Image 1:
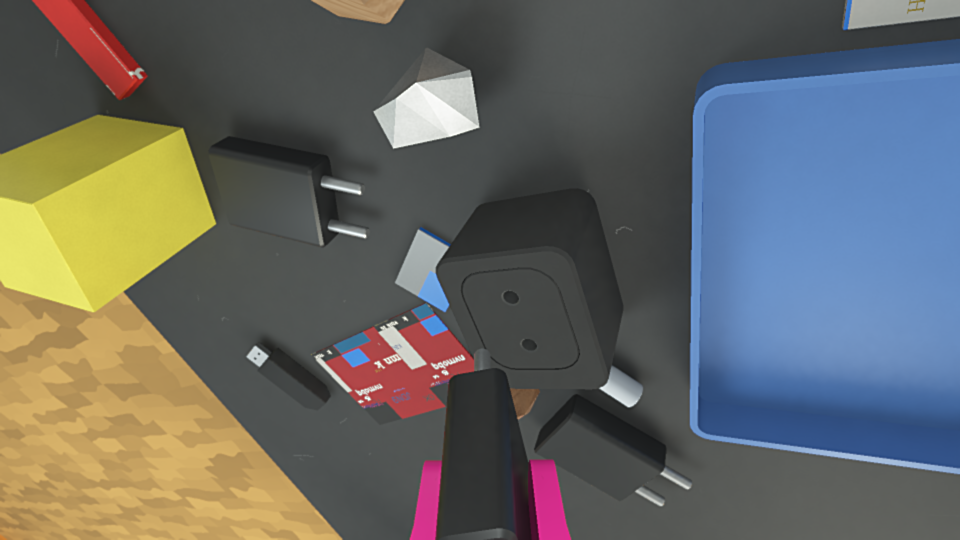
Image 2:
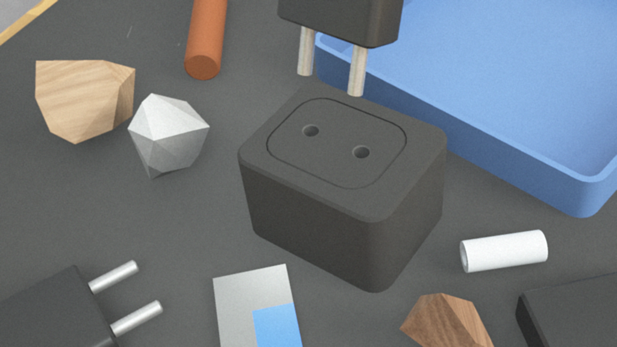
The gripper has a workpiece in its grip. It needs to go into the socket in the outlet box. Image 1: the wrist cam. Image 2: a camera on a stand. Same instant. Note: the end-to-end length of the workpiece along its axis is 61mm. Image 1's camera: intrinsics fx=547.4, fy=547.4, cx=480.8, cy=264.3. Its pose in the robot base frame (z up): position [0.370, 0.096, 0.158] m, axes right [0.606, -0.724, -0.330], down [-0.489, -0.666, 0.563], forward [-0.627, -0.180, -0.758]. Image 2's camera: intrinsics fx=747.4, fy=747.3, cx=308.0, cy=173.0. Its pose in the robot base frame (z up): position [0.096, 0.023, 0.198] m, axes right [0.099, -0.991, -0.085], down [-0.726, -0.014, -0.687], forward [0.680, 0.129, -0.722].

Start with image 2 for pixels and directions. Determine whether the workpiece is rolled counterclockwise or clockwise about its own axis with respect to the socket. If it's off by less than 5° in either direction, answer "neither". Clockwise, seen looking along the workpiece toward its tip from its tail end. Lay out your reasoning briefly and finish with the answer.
Across its tip, its midline runs from (299, 72) to (360, 97)
Matched to the socket, that would run from (296, 73) to (363, 96)
So it's rolled about 7° clockwise
Answer: Clockwise
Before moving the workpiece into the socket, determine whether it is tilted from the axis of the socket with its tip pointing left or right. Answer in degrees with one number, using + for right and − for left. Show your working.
Tip at (328, 84)
20 mm back along its center line: (336, 16)
If it were straight, that would be at (324, 26)
The difference has a component of 13.7 px right
At about 3.7 px/mm, that's 13.7 / 3.7 = 3.7 mm
Its tail end leans asin(3.7 / 20) = 11° that way, so its tip points left
Answer: -11
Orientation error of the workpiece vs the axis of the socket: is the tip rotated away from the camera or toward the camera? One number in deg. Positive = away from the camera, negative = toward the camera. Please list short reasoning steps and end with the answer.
If it were straight, the workpiece would be seen about 50° from end-on
It's seen about 69° from end-on
Its tail end leans 69 - 50 = 19° away from the camera, so its tip points toward the camera
Answer: -19
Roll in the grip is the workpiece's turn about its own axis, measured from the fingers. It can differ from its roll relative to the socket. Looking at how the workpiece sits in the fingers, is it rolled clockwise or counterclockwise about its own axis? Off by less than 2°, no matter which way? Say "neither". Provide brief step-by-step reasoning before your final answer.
Across its tip, its midline runs from (299, 72) to (360, 97)
Square in the fingers, that would run from (304, 71) to (354, 99)
So it's rolled about 11° counterclockwise
Answer: Counterclockwise
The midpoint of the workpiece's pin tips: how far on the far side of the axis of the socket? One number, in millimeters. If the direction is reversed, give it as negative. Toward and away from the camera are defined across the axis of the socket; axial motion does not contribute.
-2.0
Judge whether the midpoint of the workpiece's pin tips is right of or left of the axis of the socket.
Left
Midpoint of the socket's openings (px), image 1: (520, 322)
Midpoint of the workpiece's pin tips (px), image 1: (489, 381)
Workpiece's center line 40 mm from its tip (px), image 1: (491, 503)
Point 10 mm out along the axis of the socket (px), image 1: (510, 344)
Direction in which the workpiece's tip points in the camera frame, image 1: [0.00, -0.46, 0.89]
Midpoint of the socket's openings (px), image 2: (335, 140)
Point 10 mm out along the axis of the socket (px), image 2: (333, 117)
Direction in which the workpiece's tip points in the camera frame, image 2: [-0.10, 0.88, 0.46]
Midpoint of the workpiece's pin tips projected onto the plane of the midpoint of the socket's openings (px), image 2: (334, 145)
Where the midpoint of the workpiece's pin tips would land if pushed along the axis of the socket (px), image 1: (514, 324)
